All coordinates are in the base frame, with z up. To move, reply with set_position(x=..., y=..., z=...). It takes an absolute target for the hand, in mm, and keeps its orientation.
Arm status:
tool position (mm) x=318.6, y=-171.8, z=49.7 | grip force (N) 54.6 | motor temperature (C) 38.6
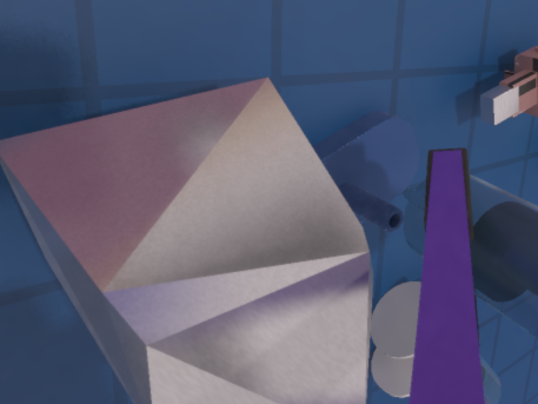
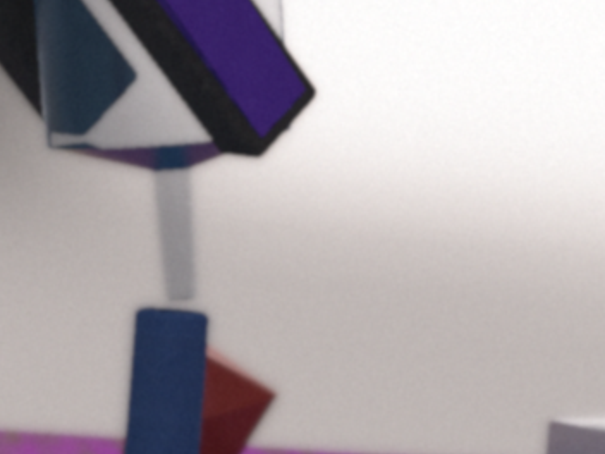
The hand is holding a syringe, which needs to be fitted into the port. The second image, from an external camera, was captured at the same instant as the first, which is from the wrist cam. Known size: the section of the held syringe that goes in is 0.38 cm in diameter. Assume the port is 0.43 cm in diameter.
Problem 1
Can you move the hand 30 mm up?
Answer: set_position(x=318.6, y=-171.8, z=79.7)
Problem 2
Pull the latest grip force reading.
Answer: 54.6 N
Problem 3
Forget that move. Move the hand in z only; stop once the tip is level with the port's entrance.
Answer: set_position(x=318.6, y=-171.8, z=49.3)
